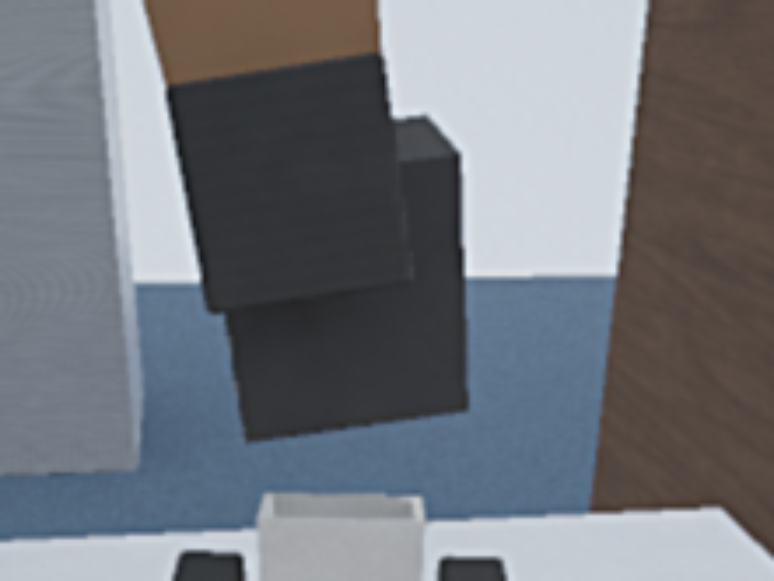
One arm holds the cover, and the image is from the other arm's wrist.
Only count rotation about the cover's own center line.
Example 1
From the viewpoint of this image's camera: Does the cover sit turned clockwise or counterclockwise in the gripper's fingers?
counterclockwise
